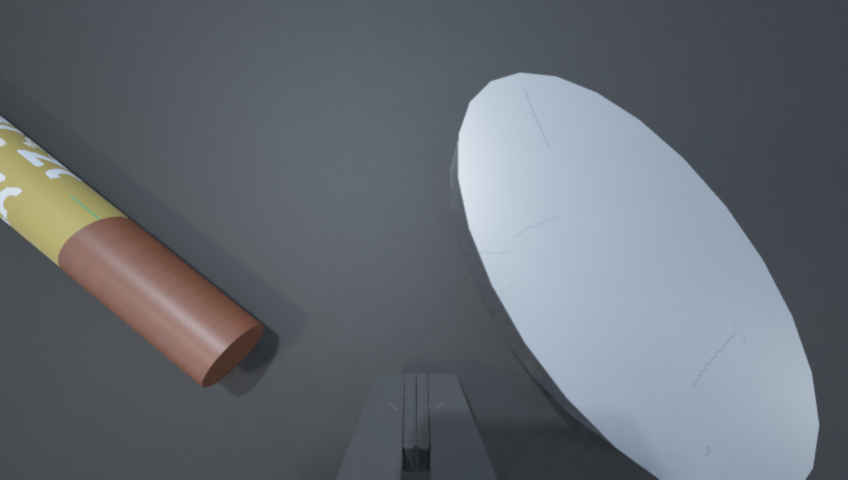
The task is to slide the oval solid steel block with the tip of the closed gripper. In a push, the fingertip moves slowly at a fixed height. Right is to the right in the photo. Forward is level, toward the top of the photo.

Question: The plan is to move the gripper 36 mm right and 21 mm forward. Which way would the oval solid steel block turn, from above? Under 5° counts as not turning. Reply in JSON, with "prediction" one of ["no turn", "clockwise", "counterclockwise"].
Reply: {"prediction": "no turn"}

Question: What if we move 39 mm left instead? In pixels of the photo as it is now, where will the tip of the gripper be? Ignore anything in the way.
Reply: (240, 385)

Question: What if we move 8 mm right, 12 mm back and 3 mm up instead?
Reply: (455, 446)
